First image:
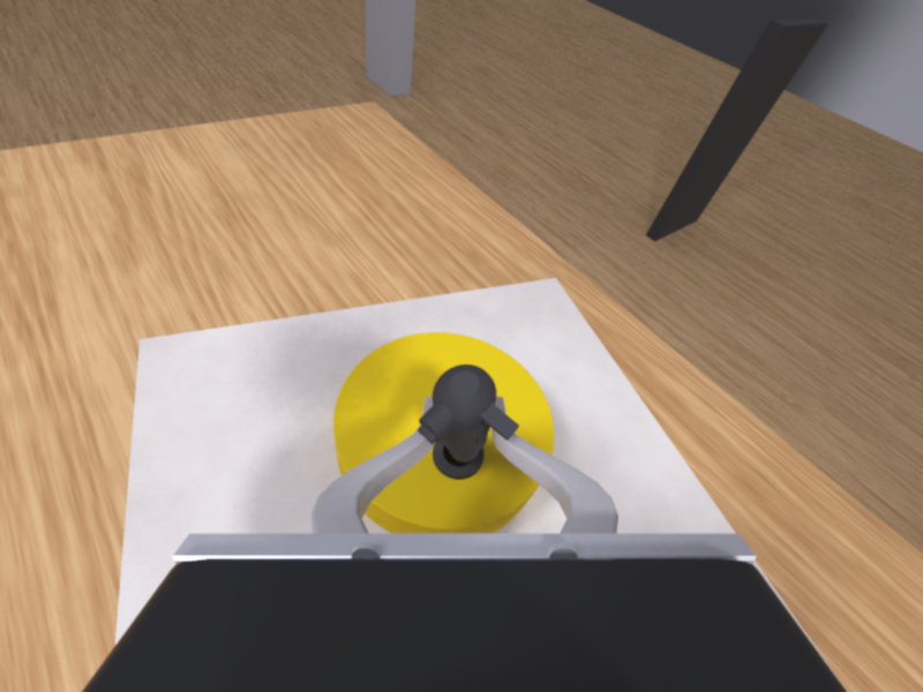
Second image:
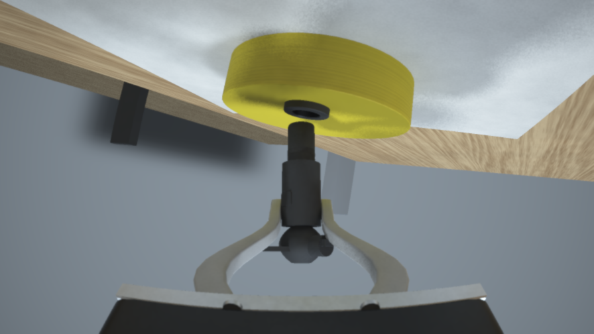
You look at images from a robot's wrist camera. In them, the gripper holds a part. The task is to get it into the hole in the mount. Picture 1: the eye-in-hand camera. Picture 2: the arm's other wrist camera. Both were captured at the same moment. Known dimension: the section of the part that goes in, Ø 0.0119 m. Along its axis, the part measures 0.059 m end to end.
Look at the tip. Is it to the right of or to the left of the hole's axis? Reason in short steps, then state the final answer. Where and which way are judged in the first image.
Tip at (464, 447), hole at (459, 451)
Gap along the axis ≈ 5.9 mm
Pushed straight in, it lands at (462, 454)
Its miss has a component of 3.7 px right
Scale that way ≈ 2.49 px/mm
Offset = 3.7 / 2.49 = 1.5 mm
Answer: Right

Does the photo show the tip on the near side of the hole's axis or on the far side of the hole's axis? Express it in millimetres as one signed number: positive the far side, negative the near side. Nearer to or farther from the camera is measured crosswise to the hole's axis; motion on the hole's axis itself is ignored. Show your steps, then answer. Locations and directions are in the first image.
The first image: tip at (464, 447), hole at (459, 451)
The second image: tip at (301, 126), hole at (305, 114)
Let g be the gap along the axis, d the offset away from the first image's camera, and s the offset to the right in the first image
s ≈ 1.5 mm
In the first image it looks 2.1 mm out along the axis: 0.46 g + 0.89 d - 0.01 s = 2.1
In the second image it looks 5.5 mm out along the axis: 0.97 g + 0.22 d - 0.06 s = 5.5
Solving: g = 5.9 mm, d = -0.7 mm
Answer: -0.7

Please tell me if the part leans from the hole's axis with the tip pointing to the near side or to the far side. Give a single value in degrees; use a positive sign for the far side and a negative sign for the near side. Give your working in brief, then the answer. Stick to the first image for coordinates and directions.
If it were straight, the part would be seen about 28° from end-on
It's seen about 16° from end-on
Its back end leans 28 - 16 = 12° to the near side, so its tip points to the far side
Answer: 12
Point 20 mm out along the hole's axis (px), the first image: (467, 427)
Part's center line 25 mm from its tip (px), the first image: (464, 426)
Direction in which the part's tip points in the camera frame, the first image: [0.00, 0.49, 0.87]
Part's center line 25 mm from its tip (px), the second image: (301, 181)
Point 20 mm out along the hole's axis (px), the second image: (298, 157)
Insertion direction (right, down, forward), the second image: [0.16, -0.98, 0.08]
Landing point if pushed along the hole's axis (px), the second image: (303, 113)
